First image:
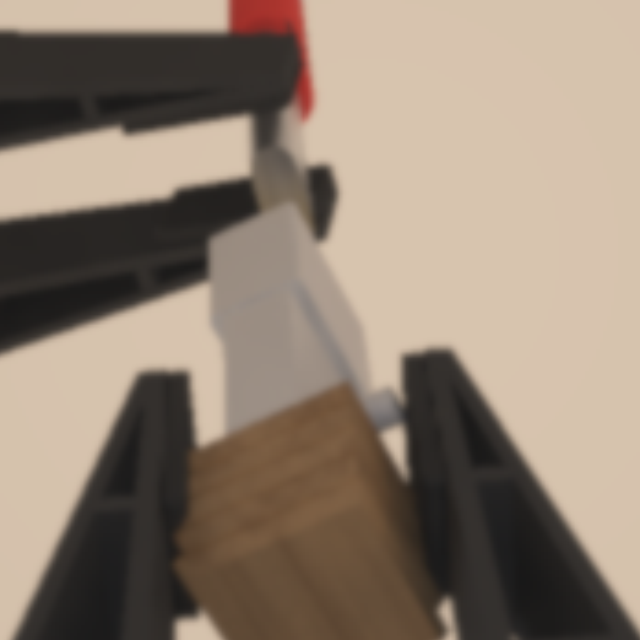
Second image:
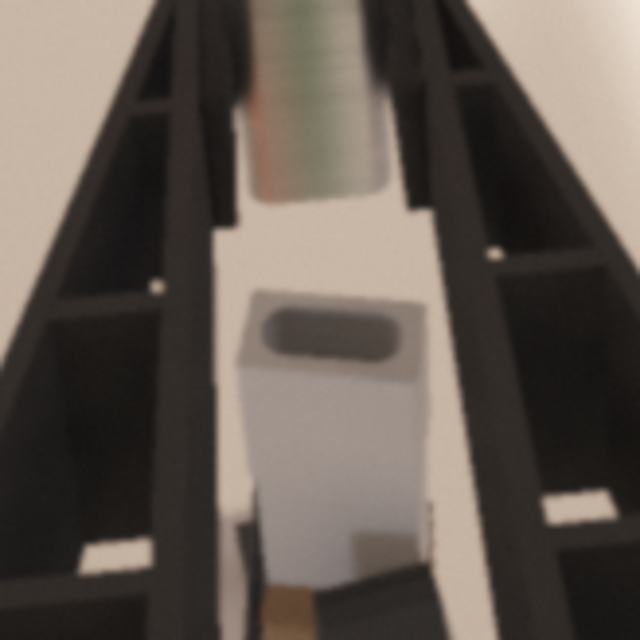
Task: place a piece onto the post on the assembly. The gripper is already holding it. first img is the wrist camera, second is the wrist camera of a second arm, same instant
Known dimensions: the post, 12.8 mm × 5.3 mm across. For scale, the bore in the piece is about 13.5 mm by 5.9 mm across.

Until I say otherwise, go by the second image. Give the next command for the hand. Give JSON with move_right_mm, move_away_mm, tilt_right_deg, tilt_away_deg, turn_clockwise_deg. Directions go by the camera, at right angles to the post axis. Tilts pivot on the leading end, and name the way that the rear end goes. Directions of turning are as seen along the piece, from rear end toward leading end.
{"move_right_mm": 0.0, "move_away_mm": 0.1, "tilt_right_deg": 0, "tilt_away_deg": 0, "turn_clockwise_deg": 12}
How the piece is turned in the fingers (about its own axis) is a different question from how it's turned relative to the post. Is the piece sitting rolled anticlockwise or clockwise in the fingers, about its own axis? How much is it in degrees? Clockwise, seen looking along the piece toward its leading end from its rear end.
23° anticlockwise
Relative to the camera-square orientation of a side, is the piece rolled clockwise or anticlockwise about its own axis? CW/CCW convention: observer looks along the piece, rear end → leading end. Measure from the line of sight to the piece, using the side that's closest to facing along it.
anticlockwise
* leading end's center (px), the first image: (287, 285)
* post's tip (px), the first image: (281, 198)
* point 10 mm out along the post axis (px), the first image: (284, 237)
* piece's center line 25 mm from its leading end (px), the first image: (298, 414)
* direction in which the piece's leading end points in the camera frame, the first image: [-0.08, -0.45, 0.89]
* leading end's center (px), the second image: (332, 333)
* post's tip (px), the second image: (319, 178)
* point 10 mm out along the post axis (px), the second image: (325, 254)
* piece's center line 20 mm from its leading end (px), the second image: (341, 462)
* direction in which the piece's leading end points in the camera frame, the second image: [-0.03, -0.80, -0.60]
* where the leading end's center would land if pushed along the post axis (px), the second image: (319, 178)
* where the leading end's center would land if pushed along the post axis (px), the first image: (281, 198)
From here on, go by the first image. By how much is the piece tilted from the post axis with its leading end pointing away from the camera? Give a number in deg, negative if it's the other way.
0
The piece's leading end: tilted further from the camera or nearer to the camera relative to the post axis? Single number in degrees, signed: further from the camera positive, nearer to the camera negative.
0
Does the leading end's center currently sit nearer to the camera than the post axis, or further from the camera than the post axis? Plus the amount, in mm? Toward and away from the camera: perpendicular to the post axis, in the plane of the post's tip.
0.0 mm
